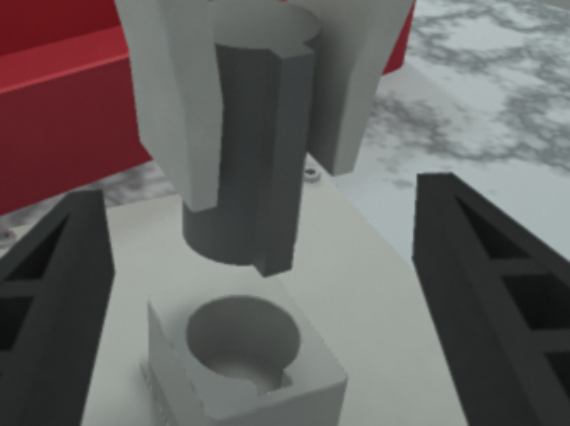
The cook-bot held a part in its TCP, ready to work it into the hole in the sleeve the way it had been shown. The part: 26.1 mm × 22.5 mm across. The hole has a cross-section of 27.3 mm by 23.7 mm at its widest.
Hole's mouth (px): [243, 334]
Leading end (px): [239, 229]
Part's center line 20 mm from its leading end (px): [245, 139]
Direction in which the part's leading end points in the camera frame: [-0.02, 0.82, 0.58]
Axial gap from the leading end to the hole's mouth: 23.6 mm
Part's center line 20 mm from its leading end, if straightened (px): [246, 141]
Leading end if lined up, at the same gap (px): [251, 246]
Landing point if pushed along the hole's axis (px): [232, 317]

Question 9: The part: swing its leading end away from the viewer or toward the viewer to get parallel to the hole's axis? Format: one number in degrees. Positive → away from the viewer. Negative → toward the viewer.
2

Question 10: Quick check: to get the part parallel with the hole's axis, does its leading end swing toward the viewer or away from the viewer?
Away

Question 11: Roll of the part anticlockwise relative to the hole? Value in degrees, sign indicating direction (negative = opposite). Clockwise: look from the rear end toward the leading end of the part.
3

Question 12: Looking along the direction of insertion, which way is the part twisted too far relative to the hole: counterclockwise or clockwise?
counterclockwise

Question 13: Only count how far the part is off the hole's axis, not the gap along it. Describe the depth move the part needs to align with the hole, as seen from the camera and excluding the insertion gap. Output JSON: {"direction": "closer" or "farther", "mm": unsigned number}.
{"direction": "closer", "mm": 4.8}

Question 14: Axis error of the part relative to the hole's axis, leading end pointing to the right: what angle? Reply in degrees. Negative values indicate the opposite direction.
1
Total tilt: 2 deg
